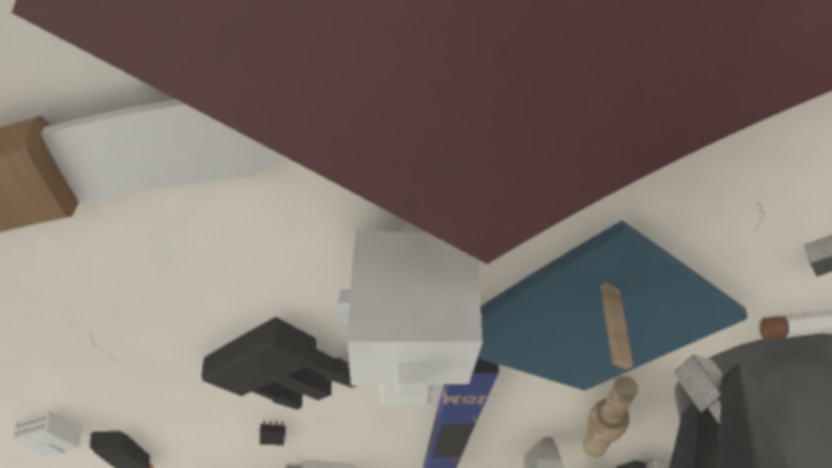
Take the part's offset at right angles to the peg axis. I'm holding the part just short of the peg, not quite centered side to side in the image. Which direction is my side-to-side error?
Rightward.
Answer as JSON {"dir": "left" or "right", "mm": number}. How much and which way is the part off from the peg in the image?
{"dir": "right", "mm": 16.5}
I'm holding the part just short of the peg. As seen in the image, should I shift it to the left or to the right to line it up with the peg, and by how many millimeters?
To the left, 16.5 mm
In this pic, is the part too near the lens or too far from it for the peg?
Too near
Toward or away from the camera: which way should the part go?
Away from the camera
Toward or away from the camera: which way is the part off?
Toward the camera
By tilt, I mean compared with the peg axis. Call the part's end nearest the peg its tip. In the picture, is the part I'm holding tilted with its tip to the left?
Yes
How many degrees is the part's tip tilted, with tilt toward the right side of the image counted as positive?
-21°
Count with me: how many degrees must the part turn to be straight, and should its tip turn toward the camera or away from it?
4 degrees, toward the camera.
